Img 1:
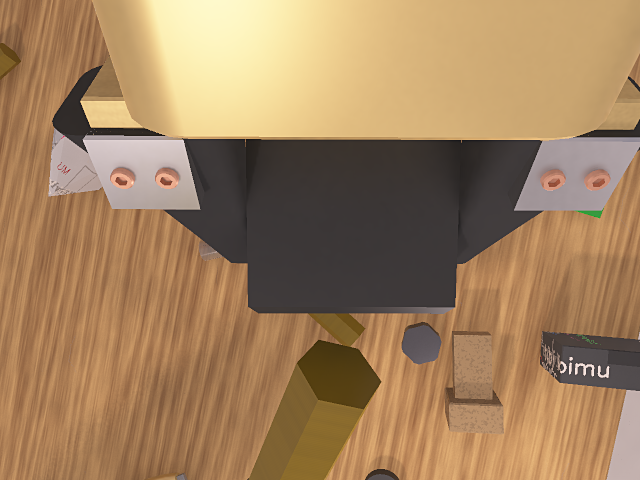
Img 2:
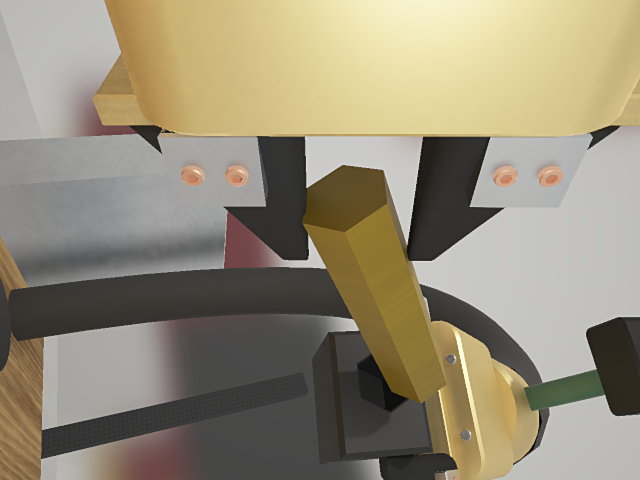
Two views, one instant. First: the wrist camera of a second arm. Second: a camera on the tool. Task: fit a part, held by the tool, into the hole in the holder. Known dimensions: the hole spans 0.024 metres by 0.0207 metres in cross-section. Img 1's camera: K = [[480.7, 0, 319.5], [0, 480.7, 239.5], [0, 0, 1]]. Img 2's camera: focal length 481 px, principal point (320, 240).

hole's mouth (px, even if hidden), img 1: (333, 300)
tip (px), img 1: (339, 372)
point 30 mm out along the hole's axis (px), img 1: (332, 413)
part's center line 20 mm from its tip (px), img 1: (315, 421)
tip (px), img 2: (416, 373)
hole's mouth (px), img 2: (386, 378)
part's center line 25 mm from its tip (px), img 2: (402, 338)
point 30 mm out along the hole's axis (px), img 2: (410, 361)
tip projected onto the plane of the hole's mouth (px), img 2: (403, 381)
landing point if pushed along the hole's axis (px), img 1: (340, 306)
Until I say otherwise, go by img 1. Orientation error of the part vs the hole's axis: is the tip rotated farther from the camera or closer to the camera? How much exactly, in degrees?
26° closer
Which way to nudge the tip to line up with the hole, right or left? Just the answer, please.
left
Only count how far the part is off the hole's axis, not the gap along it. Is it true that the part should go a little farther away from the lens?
Yes
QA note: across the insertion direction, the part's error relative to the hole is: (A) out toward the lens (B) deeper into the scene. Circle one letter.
A
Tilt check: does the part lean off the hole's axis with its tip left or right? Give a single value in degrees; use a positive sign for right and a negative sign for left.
18
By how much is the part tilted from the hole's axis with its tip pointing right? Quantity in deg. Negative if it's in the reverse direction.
18
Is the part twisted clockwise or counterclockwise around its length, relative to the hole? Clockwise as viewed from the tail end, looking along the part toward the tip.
clockwise
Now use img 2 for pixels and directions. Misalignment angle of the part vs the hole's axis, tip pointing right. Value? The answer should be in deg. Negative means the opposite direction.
27
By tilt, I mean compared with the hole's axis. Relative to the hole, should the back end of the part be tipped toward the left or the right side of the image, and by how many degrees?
Toward the right side, 27 degrees
